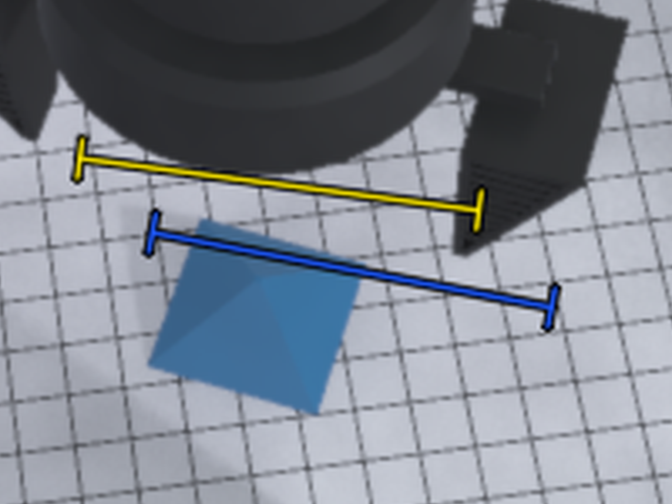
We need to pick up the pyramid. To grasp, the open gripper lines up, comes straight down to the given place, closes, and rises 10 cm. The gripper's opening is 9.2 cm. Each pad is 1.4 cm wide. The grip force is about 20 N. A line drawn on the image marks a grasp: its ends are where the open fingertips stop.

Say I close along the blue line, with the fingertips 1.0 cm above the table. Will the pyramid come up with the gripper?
No.
